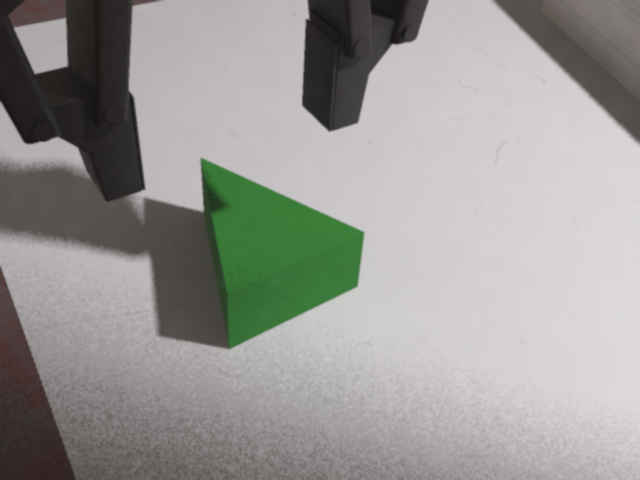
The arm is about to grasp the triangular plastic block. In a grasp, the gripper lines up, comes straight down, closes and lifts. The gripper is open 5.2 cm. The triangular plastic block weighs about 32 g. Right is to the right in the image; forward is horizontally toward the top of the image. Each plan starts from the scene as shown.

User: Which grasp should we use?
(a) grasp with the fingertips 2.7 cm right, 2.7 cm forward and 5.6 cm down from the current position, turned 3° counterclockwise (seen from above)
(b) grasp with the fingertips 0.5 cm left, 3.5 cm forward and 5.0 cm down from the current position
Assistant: (b)

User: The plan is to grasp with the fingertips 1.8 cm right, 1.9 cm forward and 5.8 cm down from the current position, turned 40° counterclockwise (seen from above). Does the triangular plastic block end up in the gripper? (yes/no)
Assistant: no

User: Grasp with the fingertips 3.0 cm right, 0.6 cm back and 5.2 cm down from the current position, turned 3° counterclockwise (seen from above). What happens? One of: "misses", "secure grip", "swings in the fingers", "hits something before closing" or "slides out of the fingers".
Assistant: misses

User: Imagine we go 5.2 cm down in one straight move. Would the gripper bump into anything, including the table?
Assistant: Yes

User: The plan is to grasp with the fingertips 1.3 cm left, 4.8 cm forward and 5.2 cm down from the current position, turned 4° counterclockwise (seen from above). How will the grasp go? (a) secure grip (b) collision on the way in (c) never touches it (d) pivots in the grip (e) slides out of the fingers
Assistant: a

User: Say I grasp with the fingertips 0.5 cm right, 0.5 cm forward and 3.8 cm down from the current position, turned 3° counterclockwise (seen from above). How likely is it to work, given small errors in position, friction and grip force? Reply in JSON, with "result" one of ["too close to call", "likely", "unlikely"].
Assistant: {"result": "unlikely"}
